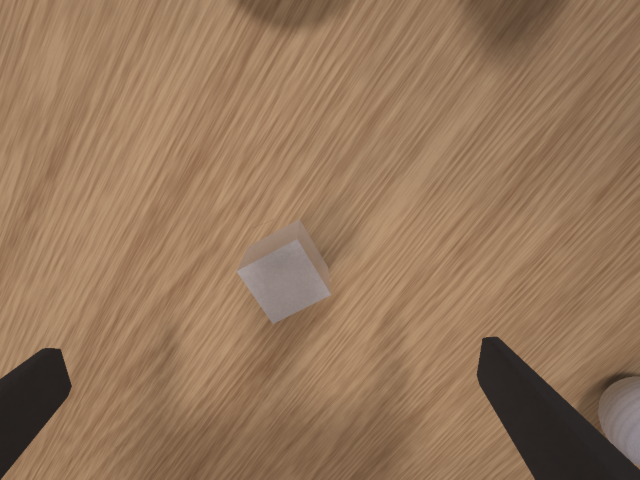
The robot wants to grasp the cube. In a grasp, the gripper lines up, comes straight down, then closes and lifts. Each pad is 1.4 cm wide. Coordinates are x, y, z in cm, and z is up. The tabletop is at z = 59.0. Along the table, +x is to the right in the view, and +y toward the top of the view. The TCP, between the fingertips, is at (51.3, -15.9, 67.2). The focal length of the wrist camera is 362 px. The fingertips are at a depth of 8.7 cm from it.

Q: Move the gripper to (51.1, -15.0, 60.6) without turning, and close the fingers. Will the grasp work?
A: No.

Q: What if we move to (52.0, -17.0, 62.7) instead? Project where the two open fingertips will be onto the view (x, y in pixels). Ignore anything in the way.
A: (171, 312) and (441, 306)

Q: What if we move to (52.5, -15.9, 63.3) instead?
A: (175, 291) and (464, 284)
